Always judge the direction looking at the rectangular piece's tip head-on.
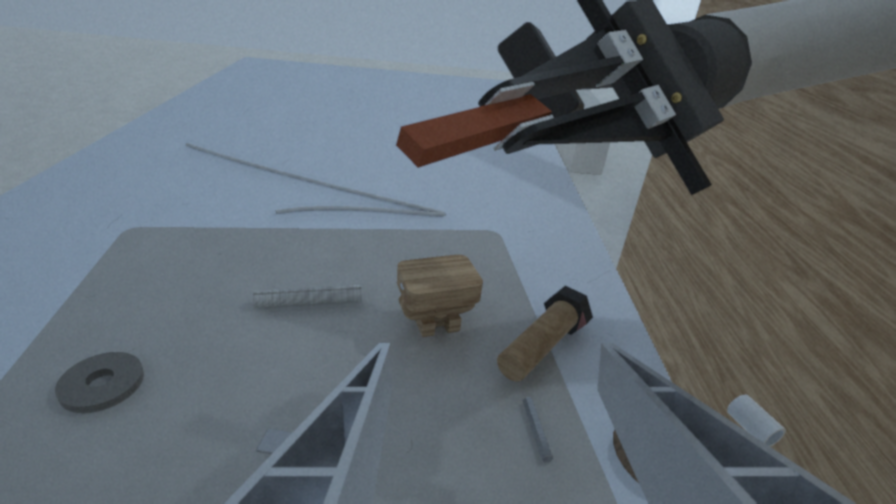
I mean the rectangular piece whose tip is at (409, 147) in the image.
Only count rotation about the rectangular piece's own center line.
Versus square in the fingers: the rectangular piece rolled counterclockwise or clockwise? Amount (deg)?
Counterclockwise, 22°
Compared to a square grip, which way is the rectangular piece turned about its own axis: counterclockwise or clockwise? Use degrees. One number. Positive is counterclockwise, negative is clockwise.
+22
